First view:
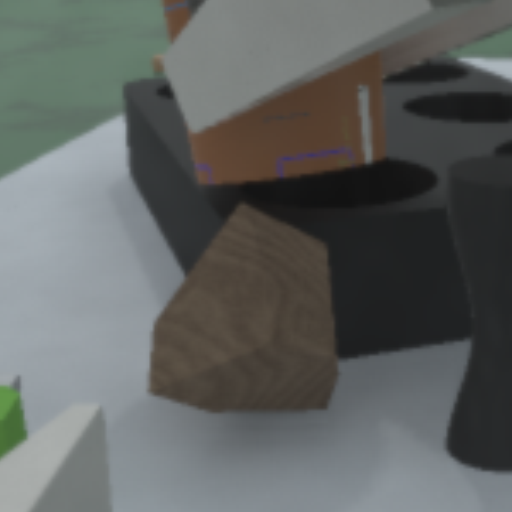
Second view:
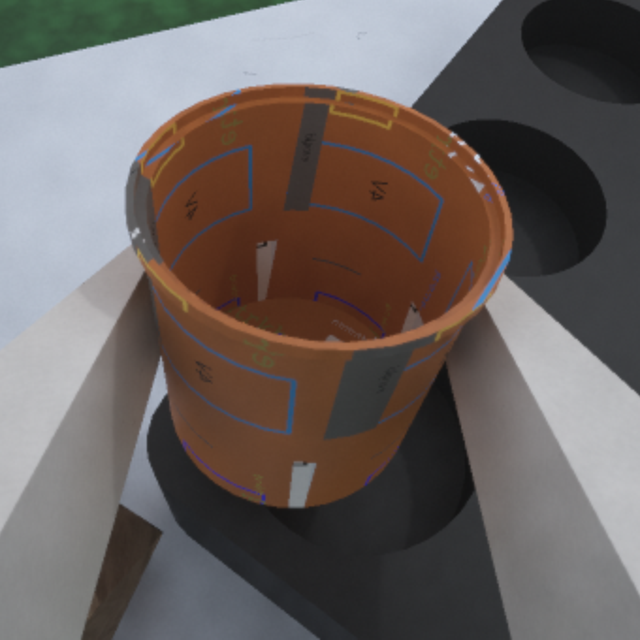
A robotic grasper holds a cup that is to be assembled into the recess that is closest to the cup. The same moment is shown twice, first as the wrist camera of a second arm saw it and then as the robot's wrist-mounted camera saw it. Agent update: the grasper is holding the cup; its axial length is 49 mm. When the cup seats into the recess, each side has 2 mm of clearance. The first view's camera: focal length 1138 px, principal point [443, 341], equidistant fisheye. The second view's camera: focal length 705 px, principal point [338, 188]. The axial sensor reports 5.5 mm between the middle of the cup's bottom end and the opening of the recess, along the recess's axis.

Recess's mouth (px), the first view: [338, 179]
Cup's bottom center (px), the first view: [292, 167]
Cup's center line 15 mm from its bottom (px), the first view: [283, 102]
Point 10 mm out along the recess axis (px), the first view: [337, 138]
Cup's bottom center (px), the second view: [291, 389]
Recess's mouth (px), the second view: [362, 415]
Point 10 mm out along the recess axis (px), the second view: [367, 395]
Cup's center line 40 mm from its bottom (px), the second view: [317, 234]
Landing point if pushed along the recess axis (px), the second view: [291, 400]
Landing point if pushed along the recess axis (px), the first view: [293, 191]
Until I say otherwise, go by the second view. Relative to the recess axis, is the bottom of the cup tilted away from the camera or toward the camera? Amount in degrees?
Toward, 11°
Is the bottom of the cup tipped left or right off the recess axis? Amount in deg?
Left, 2°
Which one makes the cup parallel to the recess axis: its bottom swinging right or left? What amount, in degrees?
Right, 2°
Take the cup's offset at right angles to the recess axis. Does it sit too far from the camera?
Yes.
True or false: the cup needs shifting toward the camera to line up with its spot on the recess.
True
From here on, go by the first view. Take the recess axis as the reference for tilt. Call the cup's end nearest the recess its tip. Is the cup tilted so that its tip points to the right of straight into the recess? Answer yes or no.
yes
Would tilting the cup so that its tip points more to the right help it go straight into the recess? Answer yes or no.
no
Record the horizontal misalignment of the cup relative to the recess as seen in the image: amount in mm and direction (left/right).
11 mm left
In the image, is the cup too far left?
Yes
